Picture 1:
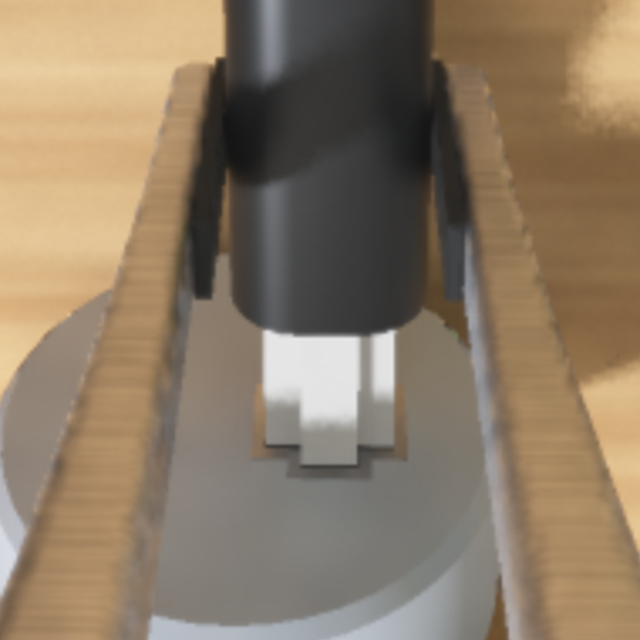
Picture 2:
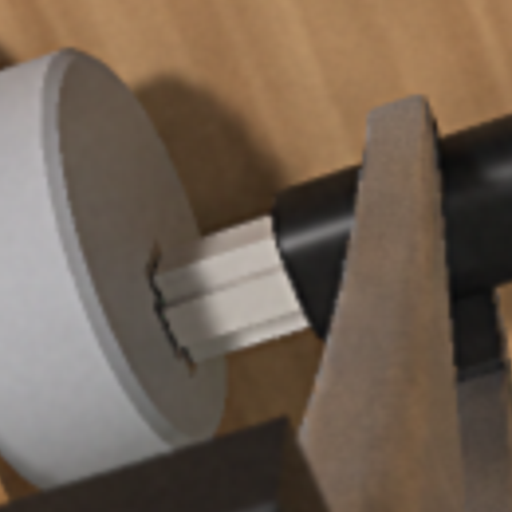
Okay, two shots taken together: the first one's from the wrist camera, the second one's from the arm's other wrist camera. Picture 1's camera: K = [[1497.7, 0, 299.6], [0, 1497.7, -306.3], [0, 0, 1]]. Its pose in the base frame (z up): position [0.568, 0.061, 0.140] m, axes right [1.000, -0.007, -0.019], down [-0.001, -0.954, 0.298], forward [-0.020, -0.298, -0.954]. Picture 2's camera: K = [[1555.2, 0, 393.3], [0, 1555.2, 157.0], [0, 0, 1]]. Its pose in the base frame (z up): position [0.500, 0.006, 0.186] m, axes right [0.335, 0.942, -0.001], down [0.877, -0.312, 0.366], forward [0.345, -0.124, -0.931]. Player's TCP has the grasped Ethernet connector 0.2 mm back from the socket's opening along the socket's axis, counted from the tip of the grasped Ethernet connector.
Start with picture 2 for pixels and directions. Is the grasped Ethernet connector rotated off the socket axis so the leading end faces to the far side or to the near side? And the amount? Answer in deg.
0°
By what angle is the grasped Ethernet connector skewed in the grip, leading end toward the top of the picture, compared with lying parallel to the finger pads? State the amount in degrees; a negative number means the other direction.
0
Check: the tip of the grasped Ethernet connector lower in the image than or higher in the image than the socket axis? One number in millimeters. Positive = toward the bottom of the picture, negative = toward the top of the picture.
0.0
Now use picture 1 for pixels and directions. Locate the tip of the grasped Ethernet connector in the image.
(329, 419)
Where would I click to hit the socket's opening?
(329, 421)
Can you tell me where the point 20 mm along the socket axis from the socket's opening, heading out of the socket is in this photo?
(329, 239)
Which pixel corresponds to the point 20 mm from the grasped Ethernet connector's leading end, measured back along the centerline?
(329, 238)
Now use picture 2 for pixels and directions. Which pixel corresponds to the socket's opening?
(174, 307)
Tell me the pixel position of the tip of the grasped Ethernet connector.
(175, 307)
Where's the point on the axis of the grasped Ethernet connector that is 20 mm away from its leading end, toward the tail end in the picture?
(339, 254)
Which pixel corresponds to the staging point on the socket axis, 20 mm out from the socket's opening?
(337, 254)
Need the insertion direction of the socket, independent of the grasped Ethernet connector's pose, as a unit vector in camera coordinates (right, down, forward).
[-0.94, 0.31, 0.12]
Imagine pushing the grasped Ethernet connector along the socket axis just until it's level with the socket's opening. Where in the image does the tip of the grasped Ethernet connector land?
(174, 307)
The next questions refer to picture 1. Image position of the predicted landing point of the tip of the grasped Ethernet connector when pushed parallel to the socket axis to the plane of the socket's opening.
(329, 421)
